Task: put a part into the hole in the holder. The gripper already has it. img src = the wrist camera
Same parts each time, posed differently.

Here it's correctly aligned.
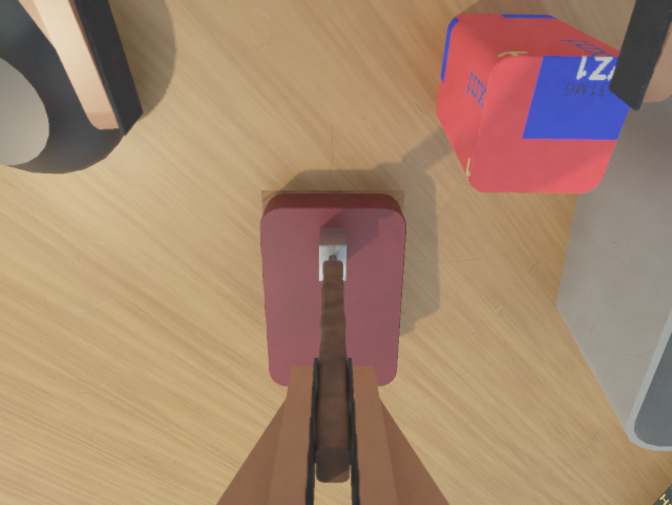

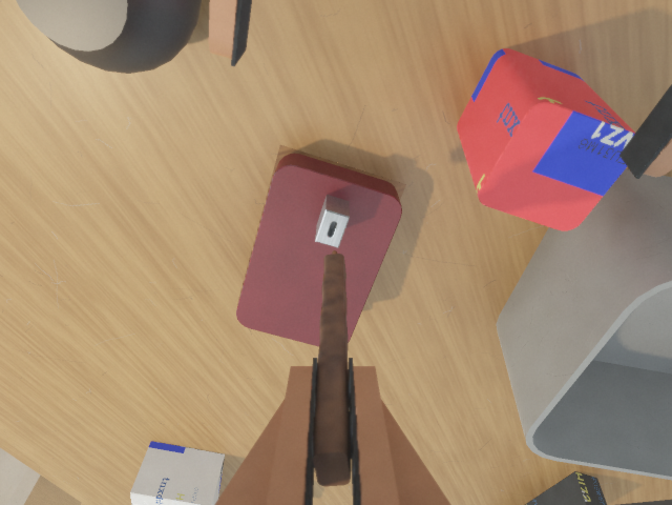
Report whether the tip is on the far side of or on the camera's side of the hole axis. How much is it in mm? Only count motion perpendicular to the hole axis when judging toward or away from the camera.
1 mm to the far side
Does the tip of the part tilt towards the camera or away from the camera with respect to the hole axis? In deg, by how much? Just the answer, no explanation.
0 deg
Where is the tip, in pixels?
x=335, y=257
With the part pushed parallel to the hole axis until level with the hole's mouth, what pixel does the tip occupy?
x=335, y=232
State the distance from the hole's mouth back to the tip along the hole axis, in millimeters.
18

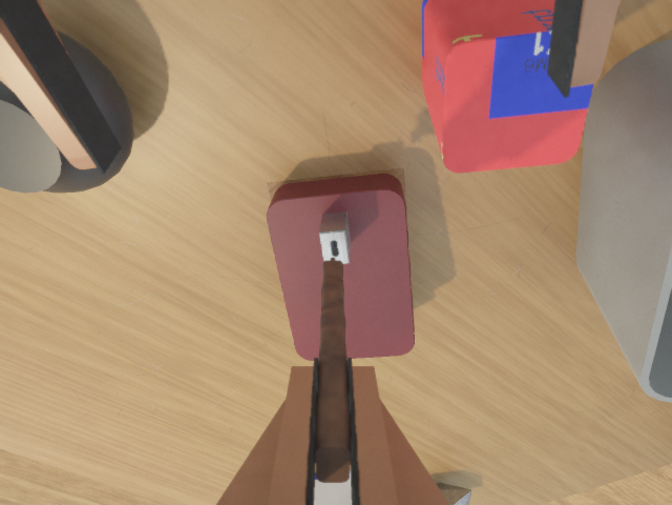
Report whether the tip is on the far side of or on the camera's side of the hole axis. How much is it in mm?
0 mm
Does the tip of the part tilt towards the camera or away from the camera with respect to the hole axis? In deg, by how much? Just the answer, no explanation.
5 deg away
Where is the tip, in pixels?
x=332, y=264
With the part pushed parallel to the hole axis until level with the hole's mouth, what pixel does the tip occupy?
x=334, y=248
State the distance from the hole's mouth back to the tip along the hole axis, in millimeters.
10

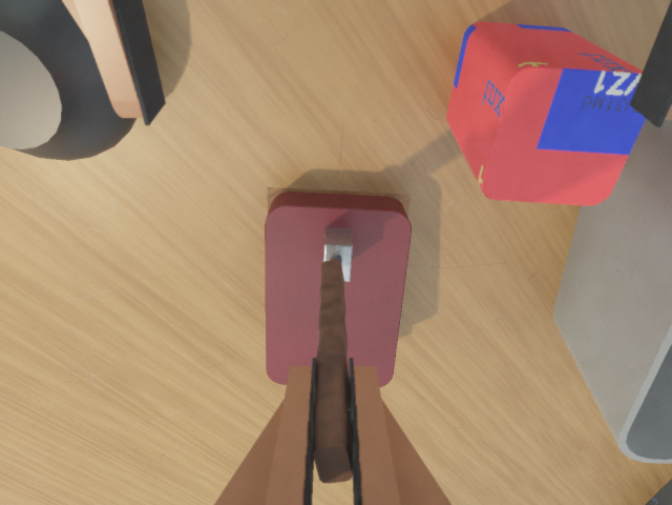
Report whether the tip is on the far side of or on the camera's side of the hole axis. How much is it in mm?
0 mm
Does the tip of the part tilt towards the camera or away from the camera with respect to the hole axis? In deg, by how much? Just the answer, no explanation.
0 deg
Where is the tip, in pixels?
x=332, y=264
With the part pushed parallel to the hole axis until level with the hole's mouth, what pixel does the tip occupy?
x=332, y=263
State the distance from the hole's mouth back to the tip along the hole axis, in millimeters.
0

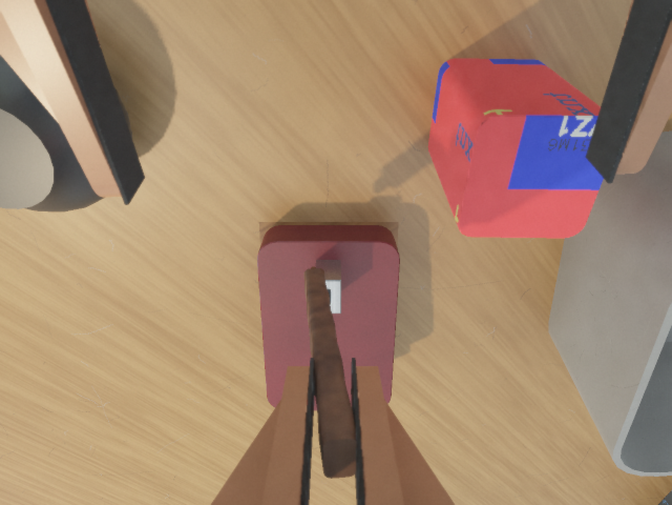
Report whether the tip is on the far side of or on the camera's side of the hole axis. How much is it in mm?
9 mm to the camera's side
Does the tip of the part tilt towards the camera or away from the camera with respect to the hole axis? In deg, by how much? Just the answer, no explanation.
4 deg away
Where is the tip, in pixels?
x=313, y=273
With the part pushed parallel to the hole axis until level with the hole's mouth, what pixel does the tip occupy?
x=313, y=273
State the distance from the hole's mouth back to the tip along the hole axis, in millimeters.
0

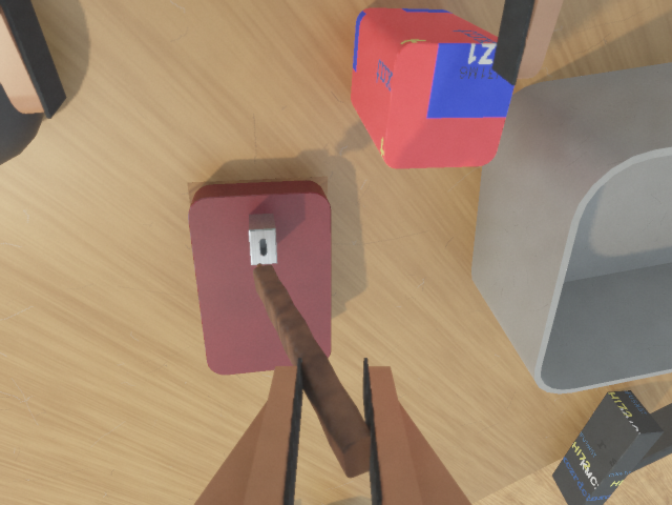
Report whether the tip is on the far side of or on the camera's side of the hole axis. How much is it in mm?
3 mm to the far side
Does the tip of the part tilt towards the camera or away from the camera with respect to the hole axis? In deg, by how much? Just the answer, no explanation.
0 deg
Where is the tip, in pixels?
x=259, y=270
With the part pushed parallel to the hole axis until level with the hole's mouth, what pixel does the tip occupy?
x=259, y=254
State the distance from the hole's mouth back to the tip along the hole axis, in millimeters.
11
